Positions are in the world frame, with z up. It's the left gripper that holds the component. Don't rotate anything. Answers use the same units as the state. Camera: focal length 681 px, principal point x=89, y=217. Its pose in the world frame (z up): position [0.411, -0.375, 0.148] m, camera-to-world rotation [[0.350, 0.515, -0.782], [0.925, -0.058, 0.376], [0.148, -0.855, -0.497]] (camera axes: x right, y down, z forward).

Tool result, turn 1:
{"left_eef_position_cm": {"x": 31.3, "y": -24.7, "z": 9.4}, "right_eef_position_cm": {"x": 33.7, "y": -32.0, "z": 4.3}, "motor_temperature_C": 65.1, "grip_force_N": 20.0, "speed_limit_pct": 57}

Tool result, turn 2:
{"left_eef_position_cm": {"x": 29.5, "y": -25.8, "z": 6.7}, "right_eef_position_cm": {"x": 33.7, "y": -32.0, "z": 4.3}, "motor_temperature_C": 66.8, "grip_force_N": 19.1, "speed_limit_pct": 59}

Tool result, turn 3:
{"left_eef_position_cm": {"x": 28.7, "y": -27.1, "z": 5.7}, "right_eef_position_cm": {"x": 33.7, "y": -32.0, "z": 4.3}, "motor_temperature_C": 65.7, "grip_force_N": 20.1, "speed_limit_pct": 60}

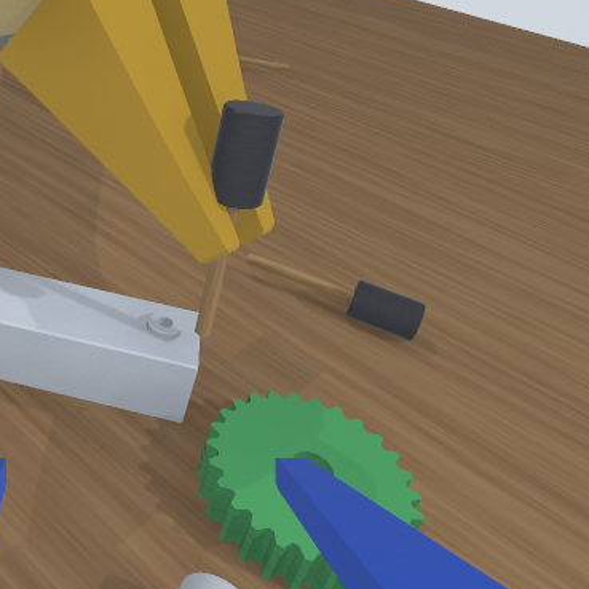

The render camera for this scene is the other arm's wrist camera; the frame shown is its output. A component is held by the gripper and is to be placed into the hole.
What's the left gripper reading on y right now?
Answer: -27.1 cm
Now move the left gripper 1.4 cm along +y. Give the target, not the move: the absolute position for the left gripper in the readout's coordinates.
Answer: {"x": 28.7, "y": -25.7, "z": 5.7}
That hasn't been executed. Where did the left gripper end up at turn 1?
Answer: {"x": 31.3, "y": -24.7, "z": 9.4}
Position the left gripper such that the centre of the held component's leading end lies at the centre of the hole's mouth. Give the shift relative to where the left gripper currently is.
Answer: {"x": -1.1, "y": -0.6, "z": -0.4}
